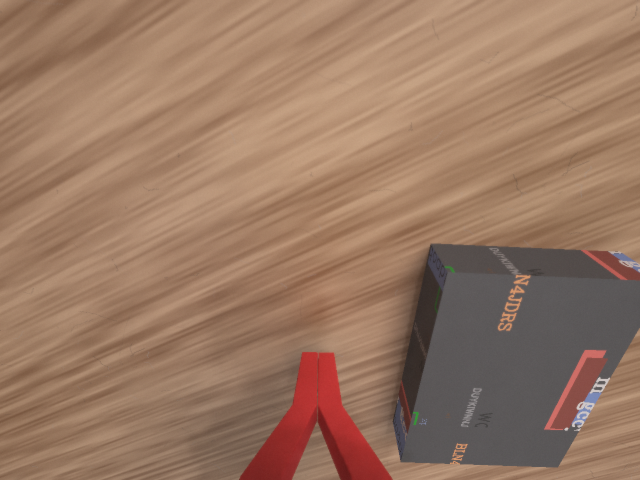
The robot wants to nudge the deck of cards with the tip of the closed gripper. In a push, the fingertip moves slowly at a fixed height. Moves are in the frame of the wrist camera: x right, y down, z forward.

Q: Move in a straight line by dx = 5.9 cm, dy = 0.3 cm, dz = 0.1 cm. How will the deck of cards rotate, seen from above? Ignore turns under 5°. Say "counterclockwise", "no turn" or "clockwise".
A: no turn

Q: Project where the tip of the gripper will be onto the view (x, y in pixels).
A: (469, 368)

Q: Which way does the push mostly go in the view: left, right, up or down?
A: right

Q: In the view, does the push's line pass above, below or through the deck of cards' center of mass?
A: Through it
